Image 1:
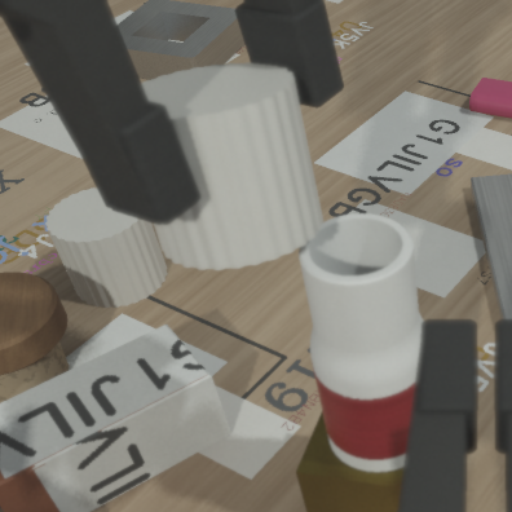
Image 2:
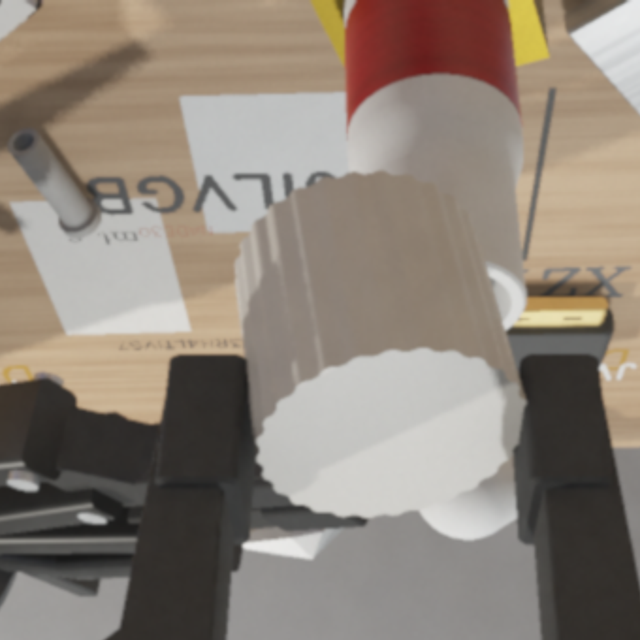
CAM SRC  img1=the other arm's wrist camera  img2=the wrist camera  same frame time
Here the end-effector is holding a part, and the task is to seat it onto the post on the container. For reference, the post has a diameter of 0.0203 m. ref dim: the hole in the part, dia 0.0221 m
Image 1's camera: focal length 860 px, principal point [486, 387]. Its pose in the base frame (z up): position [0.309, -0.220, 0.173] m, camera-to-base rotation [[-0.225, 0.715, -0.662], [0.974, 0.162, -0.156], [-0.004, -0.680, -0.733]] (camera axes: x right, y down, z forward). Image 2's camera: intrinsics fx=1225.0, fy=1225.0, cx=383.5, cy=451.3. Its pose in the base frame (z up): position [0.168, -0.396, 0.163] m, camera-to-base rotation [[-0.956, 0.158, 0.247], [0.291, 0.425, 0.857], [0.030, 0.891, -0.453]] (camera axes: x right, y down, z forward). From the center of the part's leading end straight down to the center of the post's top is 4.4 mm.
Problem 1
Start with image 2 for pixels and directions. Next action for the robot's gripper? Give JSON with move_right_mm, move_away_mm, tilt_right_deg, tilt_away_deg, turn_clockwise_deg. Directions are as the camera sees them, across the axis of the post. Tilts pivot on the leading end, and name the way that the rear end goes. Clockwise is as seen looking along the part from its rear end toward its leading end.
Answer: {"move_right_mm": 10.1, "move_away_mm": 15.9, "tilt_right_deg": -8, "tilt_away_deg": 9, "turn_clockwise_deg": 0}
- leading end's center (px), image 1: [243, 231]
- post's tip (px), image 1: [355, 246]
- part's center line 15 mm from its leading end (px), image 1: [221, 147]
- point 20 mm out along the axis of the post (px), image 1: [341, 146]
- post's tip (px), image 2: [445, 308]
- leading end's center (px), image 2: [357, 266]
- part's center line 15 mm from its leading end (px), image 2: [378, 368]
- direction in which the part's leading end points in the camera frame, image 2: [-0.16, -0.80, 0.58]
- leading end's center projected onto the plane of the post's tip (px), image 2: [356, 234]
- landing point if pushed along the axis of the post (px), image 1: [249, 251]
